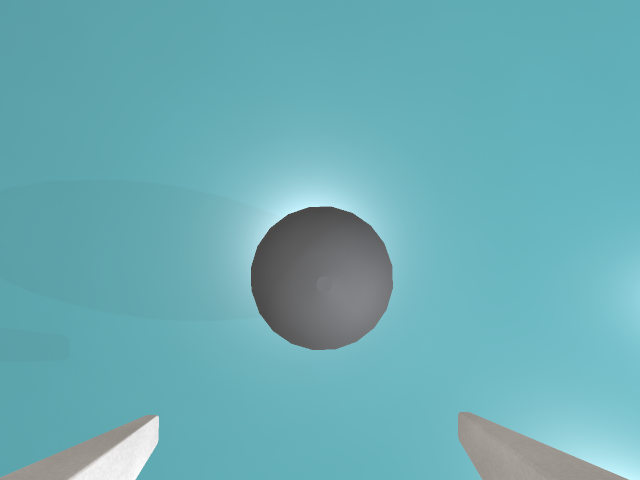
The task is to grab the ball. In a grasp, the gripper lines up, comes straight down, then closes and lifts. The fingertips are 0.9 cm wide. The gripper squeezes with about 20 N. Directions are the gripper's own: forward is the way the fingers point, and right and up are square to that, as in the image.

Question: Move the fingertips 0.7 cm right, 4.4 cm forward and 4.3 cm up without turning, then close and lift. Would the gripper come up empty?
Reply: No

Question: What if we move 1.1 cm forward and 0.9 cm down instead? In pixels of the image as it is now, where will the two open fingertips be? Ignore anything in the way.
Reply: [172, 437] and [445, 435]

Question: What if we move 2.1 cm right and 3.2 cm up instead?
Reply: [225, 327] and [520, 326]

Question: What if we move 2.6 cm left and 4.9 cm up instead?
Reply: [76, 271] and [377, 271]

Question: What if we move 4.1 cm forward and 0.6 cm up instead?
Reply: [199, 366] and [419, 365]
